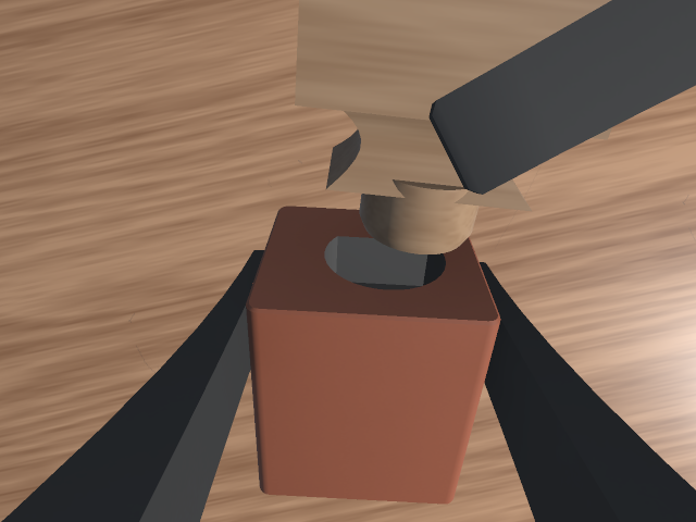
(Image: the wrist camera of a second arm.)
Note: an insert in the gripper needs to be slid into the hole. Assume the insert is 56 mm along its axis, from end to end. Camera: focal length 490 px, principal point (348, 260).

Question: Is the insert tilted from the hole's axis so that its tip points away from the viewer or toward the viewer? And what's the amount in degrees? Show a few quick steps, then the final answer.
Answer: Tip at (413, 227)
30 mm back along its center line: (438, 102)
If it were straight, that would be at (430, 100)
The difference has a component of 0.6 px toward the viewer
At about 1.11 px/mm, that's 0.6 / 1.11 = 0.5 mm
Its tail end leans asin(0.5 / 30) = 1° that way, so its tip points away from the viewer
So: Away, 1°
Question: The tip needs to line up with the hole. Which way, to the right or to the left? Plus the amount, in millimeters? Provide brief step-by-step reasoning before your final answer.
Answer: Tip at (413, 227), hole at (384, 255)
Gap along the axis ≈ 3.4 mm
Pushed straight in, it lands at (412, 240)
Its miss has a component of 25.1 px to the right
Scale that way ≈ 4.23 px/mm
Offset = 25.1 / 4.23 = 5.9 mm
So: Left, 5.9 mm
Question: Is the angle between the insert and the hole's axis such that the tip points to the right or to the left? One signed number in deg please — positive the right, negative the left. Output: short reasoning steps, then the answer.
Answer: Tip at (413, 227)
30 mm back along its center line: (438, 102)
If it were straight, that would be at (430, 100)
The difference has a component of 8.2 px to the right
At about 4.83 px/mm, that's 8.2 / 4.83 = 1.7 mm
Its tail end leans asin(1.7 / 30) = 3° that way, so its tip points to the left
So: -3
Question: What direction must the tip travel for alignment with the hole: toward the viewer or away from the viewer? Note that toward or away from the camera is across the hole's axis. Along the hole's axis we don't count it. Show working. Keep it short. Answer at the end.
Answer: Tip at (413, 227), hole at (384, 255)
Gap along the axis ≈ 3.4 mm
Pushed straight in, it lands at (412, 240)
Its miss has a component of 18.2 px away from the viewer
Scale that way ≈ 2.05 px/mm
Offset = 18.2 / 2.05 = 8.9 mm
So: Toward
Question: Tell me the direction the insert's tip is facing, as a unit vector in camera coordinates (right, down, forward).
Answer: [-0.10, 0.84, 0.54]
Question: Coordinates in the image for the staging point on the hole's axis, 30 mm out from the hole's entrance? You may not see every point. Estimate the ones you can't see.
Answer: (397, 126)
